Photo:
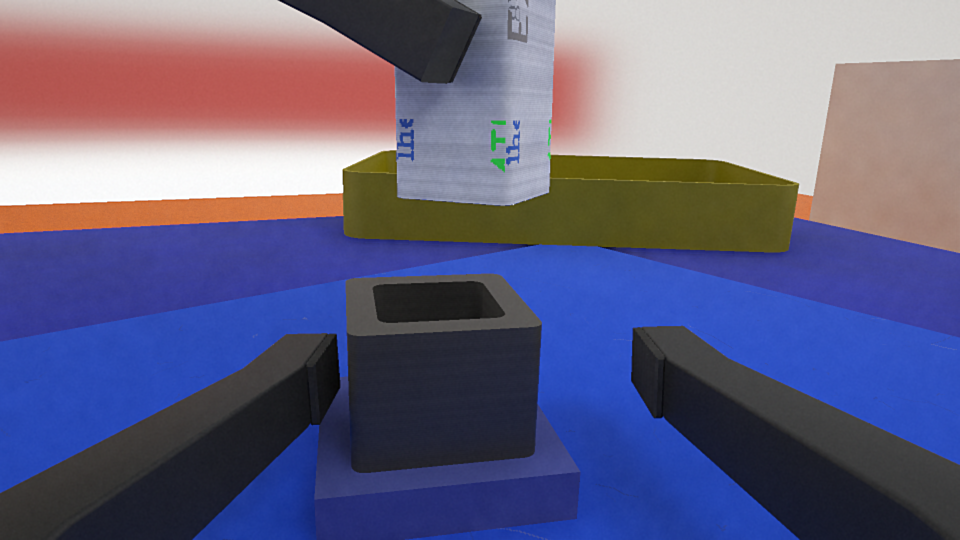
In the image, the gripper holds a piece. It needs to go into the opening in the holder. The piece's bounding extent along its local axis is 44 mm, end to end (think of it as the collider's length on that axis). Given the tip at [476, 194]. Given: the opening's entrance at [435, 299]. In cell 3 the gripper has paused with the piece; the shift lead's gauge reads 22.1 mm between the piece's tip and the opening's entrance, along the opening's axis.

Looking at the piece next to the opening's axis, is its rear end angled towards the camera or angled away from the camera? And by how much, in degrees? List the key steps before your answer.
If it were straight, the piece would be seen about 81° from end-on
It's seen about 83° from end-on
Its rear end leans 83 - 81 = 2° away from the camera, so its tip points towards the camera
=> away, 2°
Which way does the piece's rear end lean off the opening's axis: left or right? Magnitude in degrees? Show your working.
Tip at [476, 194]
30 mm back along its center line: [477, 36]
If it were straight, that would be at [479, 36]
The difference has a component of 2.6 px left
At about 5.29 px/mm, that's 2.6 / 5.29 = 0.5 mm
Its rear end leans asin(0.5 / 30) = 1° that way, so its tip points right
=> left, 1°
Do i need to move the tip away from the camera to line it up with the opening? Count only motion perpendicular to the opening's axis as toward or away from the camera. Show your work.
Tip at [476, 194], opening at [435, 299]
Gap along the axis ≈ 22.1 mm
Pushed straight in, it lands at [473, 298]
Its miss has a component of 1.6 px away from the camera
Scale that way ≈ 1.5 px/mm
Offset = 1.6 / 1.5 = 1.1 mm
=> no
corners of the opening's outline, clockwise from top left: [371, 284], [481, 280], [508, 317], [378, 323]
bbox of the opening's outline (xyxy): [371, 280, 508, 323]
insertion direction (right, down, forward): [-0.03, 0.96, 0.27]
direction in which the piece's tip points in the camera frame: [-0.01, 0.97, 0.25]
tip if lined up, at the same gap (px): [436, 194]
